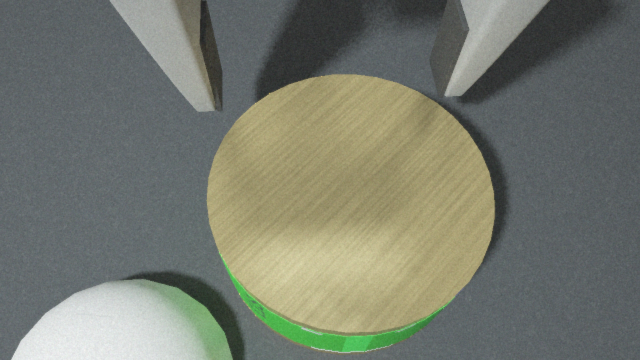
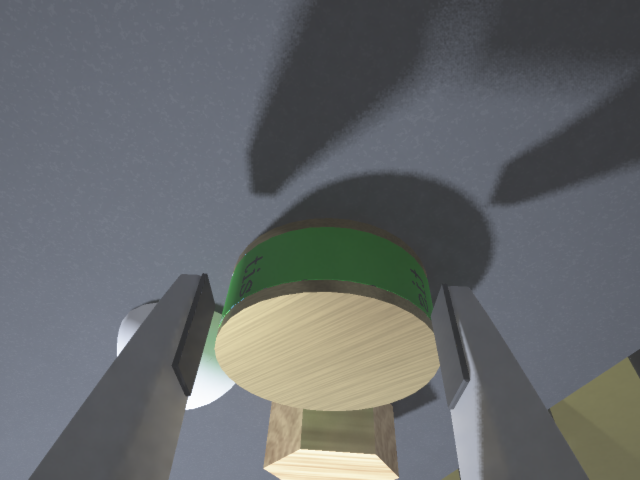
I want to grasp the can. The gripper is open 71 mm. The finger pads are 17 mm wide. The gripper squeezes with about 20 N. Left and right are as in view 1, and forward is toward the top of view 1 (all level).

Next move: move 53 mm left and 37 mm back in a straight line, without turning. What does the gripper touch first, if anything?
The can
